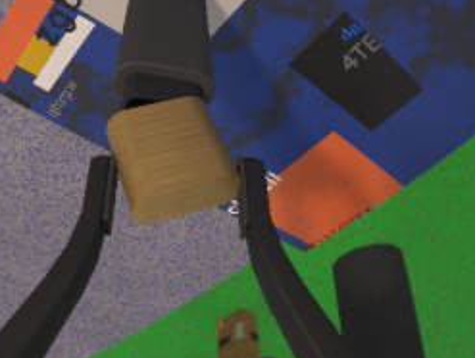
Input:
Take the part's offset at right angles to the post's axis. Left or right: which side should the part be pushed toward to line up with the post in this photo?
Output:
right
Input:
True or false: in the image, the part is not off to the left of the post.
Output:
False
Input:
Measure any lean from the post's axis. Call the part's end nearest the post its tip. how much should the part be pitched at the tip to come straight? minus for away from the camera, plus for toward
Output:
-7°
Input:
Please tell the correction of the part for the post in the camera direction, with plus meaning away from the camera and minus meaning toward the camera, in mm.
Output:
+1.5 mm
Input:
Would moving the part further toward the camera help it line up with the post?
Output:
No
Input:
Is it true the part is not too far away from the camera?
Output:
Yes
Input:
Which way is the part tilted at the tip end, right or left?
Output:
Left
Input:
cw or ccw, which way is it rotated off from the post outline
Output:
ccw
